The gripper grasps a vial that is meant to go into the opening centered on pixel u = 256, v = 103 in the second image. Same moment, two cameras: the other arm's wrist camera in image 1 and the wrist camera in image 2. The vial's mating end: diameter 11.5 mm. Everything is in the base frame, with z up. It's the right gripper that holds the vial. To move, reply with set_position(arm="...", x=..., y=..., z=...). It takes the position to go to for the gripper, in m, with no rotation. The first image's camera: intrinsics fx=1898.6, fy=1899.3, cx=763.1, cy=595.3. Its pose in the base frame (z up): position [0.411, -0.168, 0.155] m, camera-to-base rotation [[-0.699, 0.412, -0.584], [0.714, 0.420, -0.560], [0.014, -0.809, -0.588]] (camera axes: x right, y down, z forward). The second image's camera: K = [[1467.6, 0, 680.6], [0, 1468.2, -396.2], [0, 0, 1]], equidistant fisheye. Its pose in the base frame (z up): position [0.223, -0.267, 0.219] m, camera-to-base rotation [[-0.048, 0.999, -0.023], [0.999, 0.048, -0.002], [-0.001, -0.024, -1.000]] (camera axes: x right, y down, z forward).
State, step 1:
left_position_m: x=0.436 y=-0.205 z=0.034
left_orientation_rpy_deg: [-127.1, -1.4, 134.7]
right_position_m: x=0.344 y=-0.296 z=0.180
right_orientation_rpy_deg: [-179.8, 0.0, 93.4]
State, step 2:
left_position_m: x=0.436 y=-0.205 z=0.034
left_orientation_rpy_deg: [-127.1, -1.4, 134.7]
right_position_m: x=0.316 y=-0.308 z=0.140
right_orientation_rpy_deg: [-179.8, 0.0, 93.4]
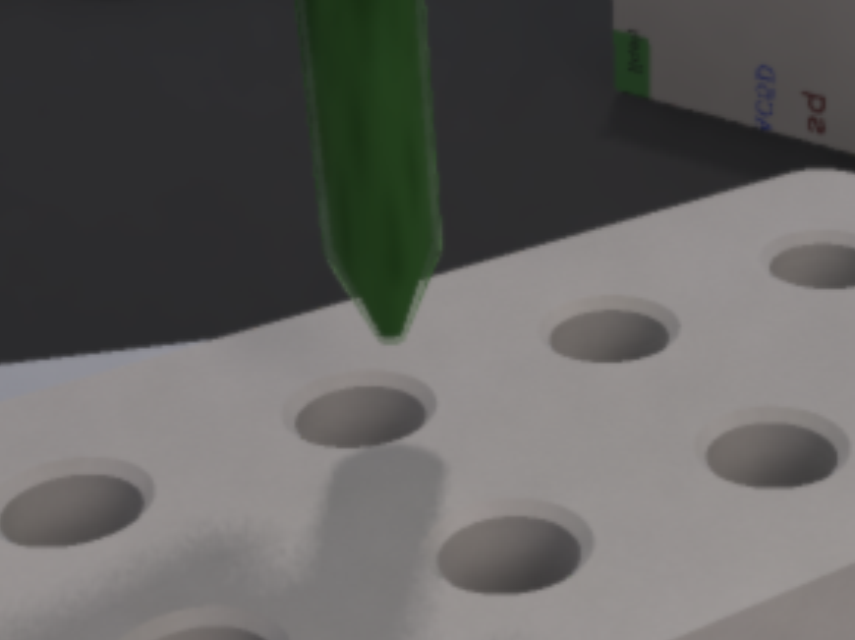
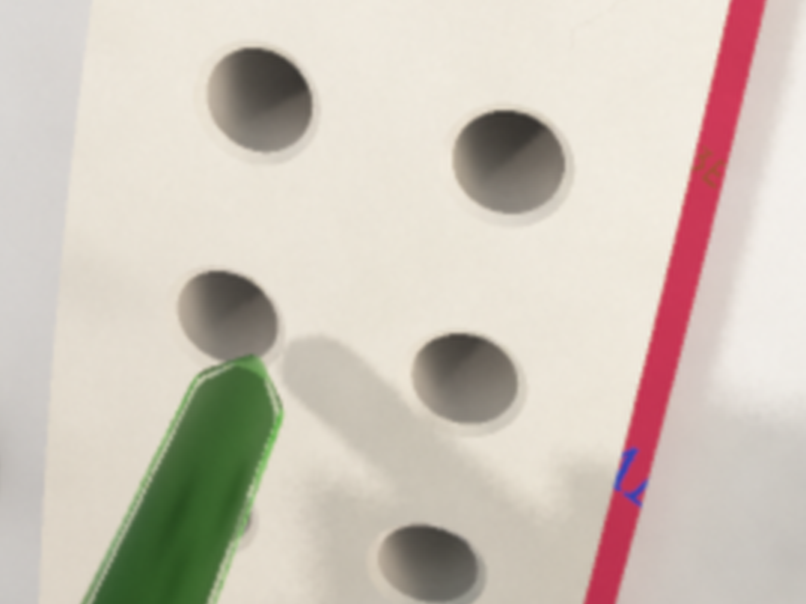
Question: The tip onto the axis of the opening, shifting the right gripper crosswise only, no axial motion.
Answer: set_position(arm="right", x=0.285, y=-0.310, z=0.140)
